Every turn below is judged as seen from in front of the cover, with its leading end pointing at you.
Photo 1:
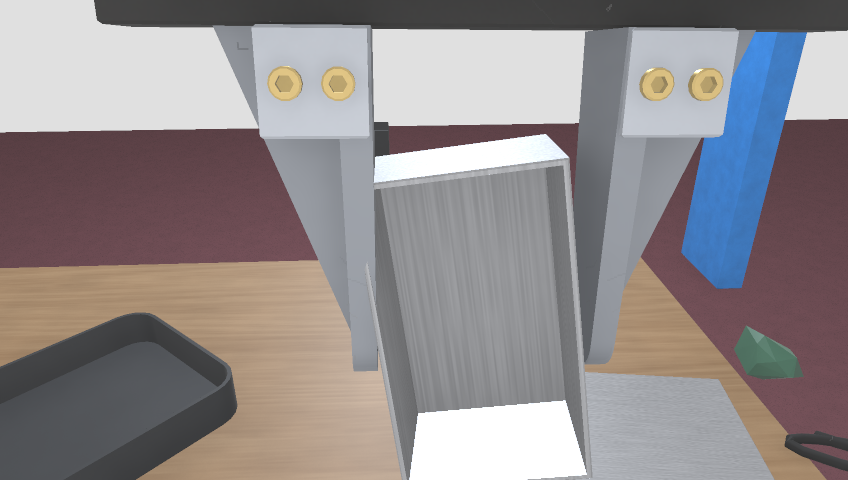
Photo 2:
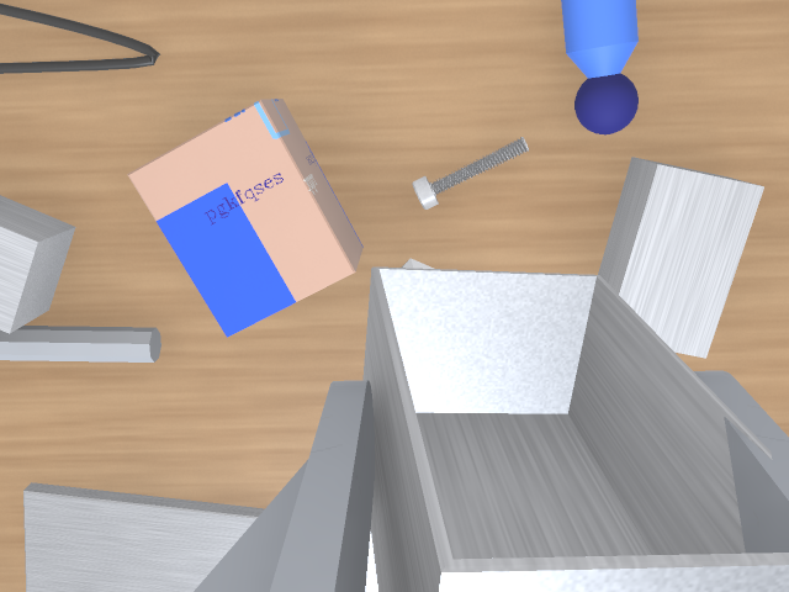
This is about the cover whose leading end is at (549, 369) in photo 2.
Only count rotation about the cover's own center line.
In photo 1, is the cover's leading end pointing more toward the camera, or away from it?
toward
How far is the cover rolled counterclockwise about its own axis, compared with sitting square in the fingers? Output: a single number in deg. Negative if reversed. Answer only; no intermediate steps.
8
